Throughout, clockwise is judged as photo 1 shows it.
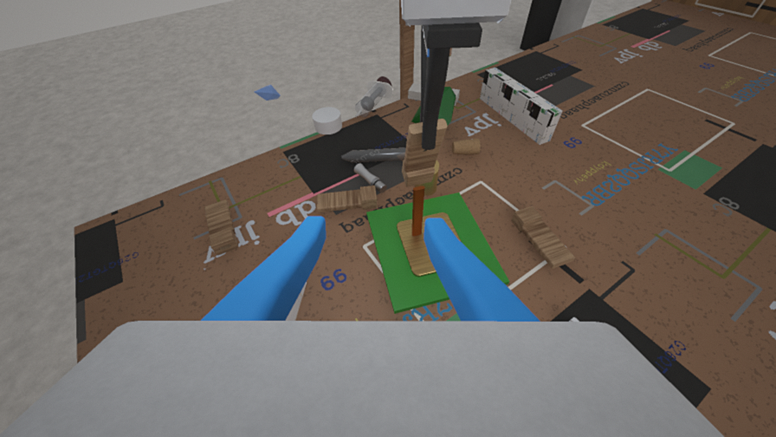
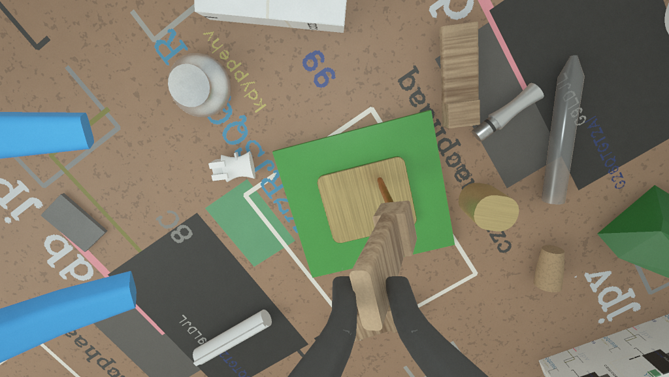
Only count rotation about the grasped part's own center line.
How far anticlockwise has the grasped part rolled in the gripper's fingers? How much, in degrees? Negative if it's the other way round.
14
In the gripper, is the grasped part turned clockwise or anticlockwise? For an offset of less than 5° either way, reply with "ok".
Anticlockwise
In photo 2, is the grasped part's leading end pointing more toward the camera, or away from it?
Away
